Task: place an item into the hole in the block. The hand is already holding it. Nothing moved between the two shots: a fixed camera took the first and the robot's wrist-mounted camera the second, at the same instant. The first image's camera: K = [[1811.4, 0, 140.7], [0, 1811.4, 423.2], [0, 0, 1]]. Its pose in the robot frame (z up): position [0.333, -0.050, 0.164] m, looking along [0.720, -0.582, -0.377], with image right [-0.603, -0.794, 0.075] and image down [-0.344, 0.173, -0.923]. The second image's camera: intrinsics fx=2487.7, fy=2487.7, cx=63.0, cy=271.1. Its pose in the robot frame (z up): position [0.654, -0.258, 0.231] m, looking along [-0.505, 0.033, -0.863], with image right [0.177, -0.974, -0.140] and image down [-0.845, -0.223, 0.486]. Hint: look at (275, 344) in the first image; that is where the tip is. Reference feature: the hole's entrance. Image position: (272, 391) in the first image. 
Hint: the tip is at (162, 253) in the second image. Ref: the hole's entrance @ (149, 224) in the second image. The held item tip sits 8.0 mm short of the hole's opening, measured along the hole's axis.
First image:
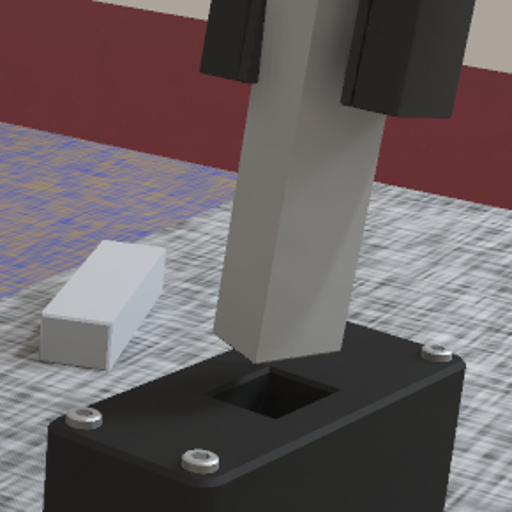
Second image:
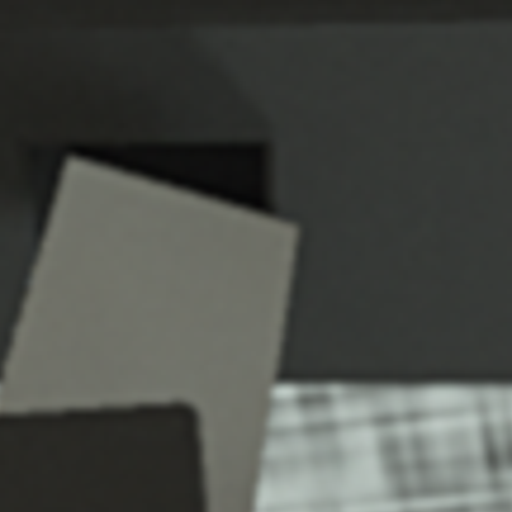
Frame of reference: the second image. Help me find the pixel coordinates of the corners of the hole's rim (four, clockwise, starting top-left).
(26, 148), (263, 146), (270, 298), (40, 298)

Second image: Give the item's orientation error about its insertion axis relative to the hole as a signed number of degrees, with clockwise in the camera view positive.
20°

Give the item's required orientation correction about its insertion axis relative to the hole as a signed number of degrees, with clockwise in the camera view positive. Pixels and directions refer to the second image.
-20°

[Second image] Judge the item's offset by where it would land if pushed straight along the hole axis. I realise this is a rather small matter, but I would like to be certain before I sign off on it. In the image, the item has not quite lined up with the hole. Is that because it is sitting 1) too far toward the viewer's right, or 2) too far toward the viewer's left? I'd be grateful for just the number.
1

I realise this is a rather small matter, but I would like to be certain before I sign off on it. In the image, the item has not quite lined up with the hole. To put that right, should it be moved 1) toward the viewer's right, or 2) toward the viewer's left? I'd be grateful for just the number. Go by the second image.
2

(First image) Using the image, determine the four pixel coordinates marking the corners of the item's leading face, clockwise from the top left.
(217, 336), (295, 325), (334, 352), (255, 364)

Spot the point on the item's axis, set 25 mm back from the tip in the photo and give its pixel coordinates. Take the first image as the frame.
(299, 212)

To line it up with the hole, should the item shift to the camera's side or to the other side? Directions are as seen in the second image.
the other side

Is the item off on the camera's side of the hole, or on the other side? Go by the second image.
the camera's side

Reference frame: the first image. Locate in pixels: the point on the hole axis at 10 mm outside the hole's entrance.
(278, 339)

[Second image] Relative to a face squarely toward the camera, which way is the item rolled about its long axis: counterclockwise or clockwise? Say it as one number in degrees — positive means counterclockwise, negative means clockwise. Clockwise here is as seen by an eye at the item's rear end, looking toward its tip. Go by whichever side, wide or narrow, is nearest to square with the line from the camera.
-5

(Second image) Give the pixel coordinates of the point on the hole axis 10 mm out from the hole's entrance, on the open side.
(135, 282)

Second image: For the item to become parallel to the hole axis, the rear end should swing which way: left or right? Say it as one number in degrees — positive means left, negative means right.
0

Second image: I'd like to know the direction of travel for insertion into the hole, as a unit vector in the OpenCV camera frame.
[0.14, -0.49, 0.86]

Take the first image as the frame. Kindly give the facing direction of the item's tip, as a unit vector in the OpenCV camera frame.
[-0.13, 0.89, 0.44]

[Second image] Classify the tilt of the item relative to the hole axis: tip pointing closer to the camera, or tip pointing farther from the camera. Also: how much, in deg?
5° closer

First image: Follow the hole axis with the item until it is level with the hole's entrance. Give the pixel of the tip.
(271, 386)

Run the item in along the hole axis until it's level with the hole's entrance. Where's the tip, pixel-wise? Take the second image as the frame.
(172, 207)

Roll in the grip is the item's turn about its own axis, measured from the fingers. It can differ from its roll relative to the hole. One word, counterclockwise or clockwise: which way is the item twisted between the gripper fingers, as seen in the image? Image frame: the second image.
clockwise
